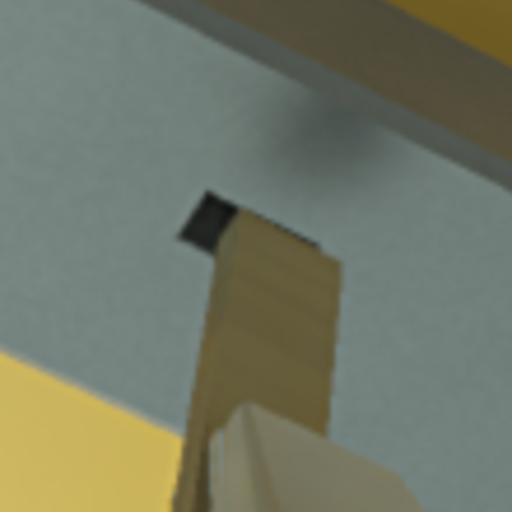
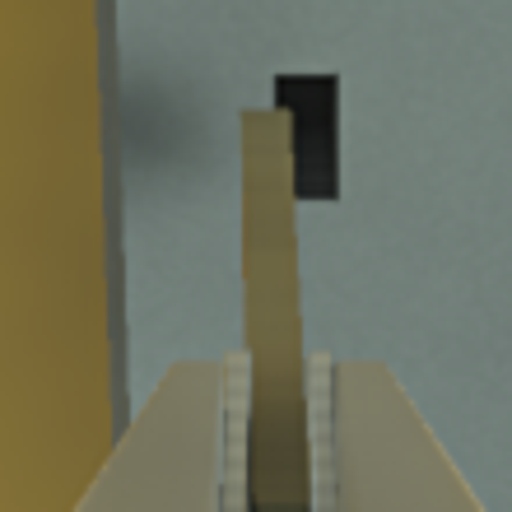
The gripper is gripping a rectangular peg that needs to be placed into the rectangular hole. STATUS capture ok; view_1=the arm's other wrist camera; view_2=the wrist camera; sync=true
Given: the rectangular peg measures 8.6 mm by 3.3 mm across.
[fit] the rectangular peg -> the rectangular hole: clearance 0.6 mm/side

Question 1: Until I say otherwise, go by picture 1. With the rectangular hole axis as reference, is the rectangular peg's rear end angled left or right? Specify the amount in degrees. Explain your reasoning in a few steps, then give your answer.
Tip at (281, 249)
20 mm back along its center line: (263, 382)
If it were straight, that would be at (292, 394)
The difference has a component of 27.8 px left
At about 15.02 px/mm, that's 27.8 / 15.02 = 1.9 mm
Its rear end leans asin(1.9 / 20) = 5° that way, so its tip points right
Answer: 5° left

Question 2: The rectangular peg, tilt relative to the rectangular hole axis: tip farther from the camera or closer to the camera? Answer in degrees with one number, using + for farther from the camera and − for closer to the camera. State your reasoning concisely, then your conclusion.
If it were straight, the rectangular peg would be seen about 29° from end-on
It's seen about 27° from end-on
Its rear end leans 29 - 27 = 2° closer to the camera, so its tip points farther from the camera
Answer: 2

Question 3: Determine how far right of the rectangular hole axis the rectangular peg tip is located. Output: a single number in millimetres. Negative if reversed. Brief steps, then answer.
Tip at (281, 249), rectangular hole at (249, 242)
Gap along the axis ≈ 5.0 mm
Pushed straight in, it lands at (278, 216)
Its miss has a component of 31.0 px right
Scale that way ≈ 13.49 px/mm
Offset = 31.0 / 13.49 = 2.3 mm
Answer: 2.3

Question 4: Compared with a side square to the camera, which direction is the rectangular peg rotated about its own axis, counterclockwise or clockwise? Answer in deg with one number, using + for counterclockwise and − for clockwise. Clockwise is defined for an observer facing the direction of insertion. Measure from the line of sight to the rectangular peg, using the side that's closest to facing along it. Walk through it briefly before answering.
Across its tip, its midline runs from (235, 224) to (326, 274)
Square to the camera, that would run from (229, 242) to (333, 256)
So it's rolled about 24° clockwise
Answer: -24

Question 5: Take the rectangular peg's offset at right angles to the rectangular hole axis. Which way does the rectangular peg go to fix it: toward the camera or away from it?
Away from the camera, 2.0 mm.

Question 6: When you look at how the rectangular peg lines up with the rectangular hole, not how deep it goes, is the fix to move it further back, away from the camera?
Yes

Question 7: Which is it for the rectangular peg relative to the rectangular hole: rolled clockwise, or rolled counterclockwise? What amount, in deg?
0°
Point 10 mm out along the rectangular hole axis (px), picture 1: (253, 309)
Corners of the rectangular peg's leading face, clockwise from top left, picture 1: (244, 211), (334, 262), (317, 287), (227, 236)
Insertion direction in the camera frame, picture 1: [0.02, -0.51, 0.86]
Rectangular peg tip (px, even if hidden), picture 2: (264, 159)
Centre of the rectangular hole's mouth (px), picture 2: (305, 138)
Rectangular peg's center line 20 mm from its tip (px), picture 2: (271, 324)
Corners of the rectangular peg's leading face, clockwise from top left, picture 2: (247, 111), (282, 110), (282, 205), (247, 206)
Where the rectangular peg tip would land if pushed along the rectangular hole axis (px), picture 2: (264, 128)
